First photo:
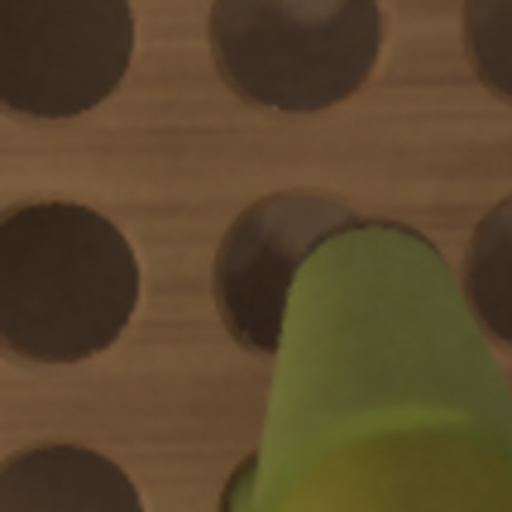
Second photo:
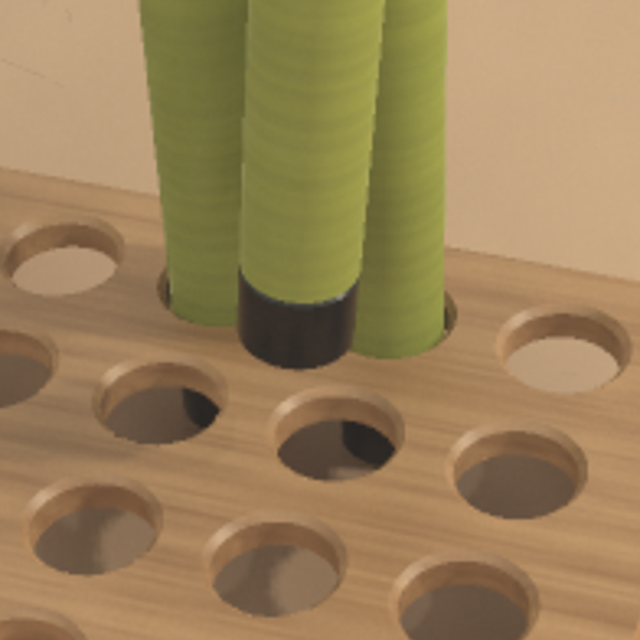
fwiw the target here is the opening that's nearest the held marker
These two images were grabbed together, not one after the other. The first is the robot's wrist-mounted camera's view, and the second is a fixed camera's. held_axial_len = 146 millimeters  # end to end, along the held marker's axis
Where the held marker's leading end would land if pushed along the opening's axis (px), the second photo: (300, 426)
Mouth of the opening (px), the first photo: (305, 279)
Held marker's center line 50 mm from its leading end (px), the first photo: (381, 367)
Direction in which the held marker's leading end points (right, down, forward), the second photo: [-0.05, 0.62, 0.78]
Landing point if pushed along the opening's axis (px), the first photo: (352, 277)
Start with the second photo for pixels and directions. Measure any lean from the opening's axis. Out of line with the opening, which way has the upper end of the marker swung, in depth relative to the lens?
Toward the lens
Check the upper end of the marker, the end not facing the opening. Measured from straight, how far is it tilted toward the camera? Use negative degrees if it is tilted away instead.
2°
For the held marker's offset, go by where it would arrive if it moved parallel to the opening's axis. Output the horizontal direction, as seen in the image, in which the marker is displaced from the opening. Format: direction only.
left
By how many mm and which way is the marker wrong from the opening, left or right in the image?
5.6 mm left
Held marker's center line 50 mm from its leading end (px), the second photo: (312, 67)
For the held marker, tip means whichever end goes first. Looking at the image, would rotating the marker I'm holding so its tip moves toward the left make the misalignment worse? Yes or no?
Yes
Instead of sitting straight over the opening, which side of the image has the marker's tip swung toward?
Left
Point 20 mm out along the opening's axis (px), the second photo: (331, 338)
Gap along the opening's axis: 19.8 mm
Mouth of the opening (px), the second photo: (334, 432)
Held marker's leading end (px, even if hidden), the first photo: (371, 297)
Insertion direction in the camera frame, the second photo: [0.04, 0.64, 0.76]
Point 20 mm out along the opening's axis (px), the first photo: (319, 300)
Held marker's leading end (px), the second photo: (295, 333)
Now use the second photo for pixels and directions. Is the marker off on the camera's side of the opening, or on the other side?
the other side
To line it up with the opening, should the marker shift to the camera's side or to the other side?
the camera's side
